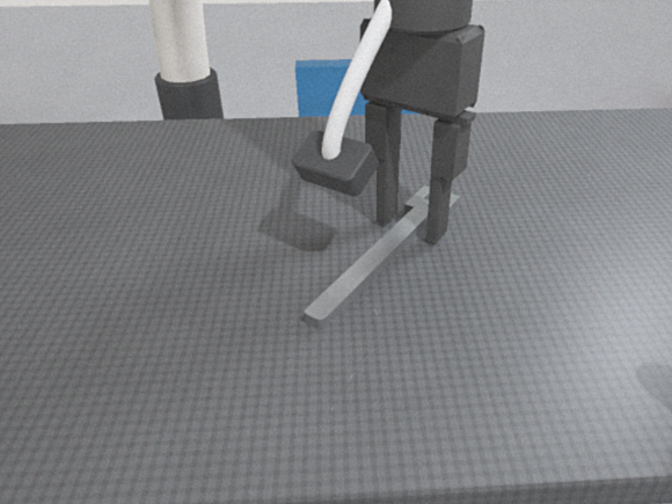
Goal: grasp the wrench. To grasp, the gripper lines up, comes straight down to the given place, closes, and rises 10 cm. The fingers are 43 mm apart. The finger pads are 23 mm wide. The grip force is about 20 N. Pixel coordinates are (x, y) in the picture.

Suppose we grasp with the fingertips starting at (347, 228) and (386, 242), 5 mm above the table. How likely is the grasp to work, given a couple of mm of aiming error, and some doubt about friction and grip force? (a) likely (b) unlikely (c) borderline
b
